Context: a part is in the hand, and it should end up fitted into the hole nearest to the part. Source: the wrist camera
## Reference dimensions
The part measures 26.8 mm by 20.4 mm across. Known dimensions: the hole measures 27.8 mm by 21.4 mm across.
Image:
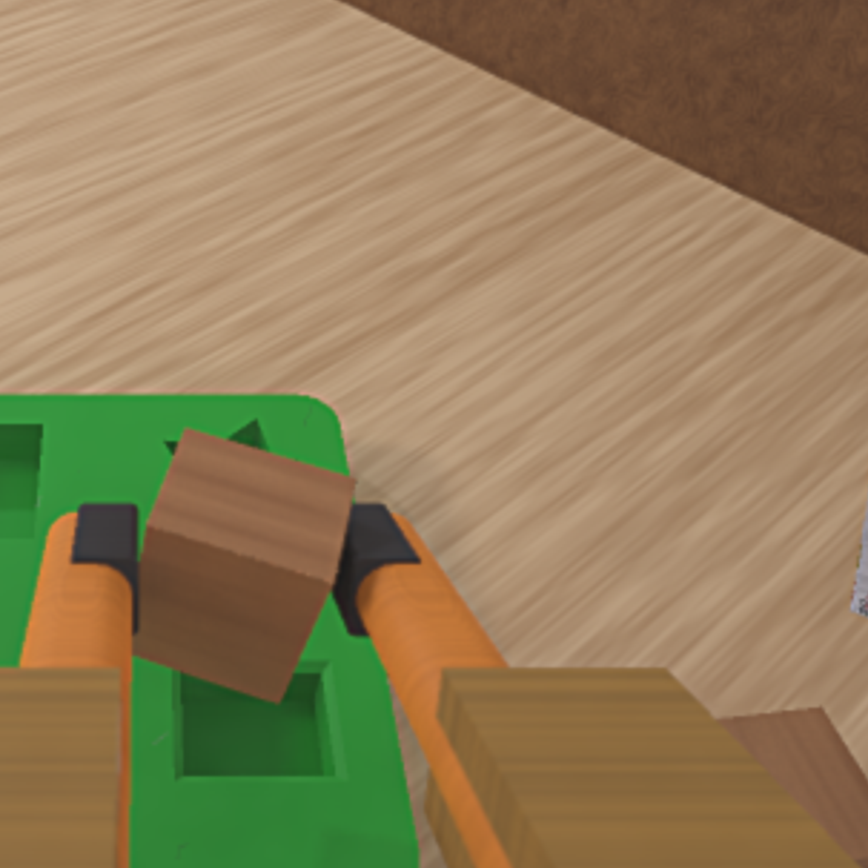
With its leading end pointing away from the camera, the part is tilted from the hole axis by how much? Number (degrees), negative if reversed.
-1.3
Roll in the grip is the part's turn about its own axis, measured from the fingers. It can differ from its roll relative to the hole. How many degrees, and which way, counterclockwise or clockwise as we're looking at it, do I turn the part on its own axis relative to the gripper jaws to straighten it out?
17.5 degrees counterclockwise
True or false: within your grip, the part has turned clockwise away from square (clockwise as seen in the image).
True
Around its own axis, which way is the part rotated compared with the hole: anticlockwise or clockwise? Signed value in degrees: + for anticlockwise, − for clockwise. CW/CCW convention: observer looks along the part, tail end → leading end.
-17.5
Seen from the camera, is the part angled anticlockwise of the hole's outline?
No
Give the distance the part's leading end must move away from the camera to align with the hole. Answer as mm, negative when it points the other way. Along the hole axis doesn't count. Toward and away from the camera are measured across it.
-2
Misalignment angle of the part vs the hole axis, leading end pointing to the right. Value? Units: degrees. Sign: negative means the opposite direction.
-5.9
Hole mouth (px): (256, 718)
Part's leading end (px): (215, 629)
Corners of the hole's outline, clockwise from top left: (180, 668), (323, 668), (337, 772), (183, 772)
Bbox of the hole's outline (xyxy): [180, 668, 337, 772]
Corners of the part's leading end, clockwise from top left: (158, 560), (303, 606), (279, 704), (123, 652)
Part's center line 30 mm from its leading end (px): (249, 520)
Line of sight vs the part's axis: 34.0°
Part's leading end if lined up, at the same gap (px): (269, 649)
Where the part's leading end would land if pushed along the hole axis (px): (207, 698)
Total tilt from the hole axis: 6.0°
